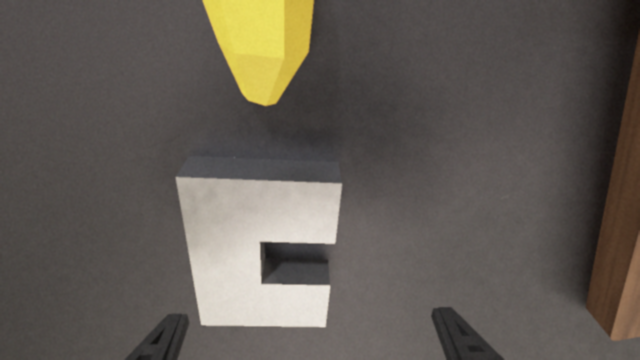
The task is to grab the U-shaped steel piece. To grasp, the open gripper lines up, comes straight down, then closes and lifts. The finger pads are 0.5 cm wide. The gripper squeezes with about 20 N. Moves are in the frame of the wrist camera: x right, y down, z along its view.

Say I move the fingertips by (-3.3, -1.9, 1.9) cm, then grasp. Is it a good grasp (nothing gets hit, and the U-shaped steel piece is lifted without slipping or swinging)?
Yes

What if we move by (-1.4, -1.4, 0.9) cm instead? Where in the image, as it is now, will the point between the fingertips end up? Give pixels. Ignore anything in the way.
(277, 268)

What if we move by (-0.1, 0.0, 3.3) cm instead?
(311, 286)
